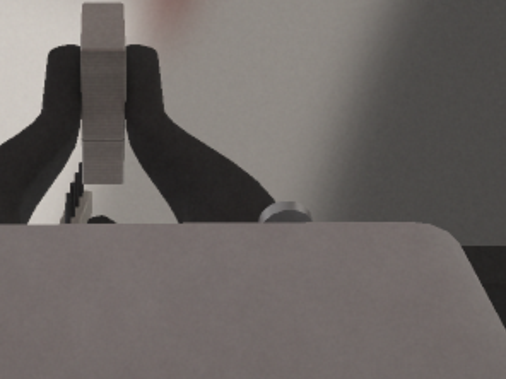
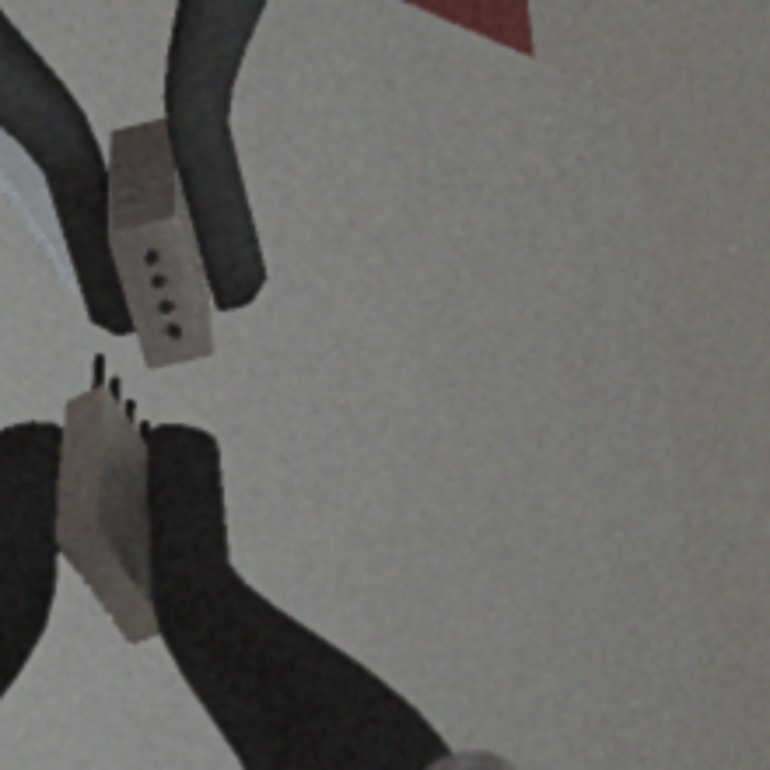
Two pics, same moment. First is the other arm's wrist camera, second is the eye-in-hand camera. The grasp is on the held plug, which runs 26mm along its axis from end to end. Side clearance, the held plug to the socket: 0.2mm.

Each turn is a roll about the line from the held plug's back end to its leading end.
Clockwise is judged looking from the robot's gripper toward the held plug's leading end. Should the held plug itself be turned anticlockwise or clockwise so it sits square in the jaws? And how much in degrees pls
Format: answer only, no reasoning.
clockwise, 31 degrees
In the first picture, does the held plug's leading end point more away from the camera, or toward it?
toward
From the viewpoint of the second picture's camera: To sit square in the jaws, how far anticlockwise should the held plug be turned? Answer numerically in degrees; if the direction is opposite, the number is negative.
-31
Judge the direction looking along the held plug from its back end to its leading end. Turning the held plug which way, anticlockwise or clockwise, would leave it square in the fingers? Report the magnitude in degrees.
clockwise, 31 degrees
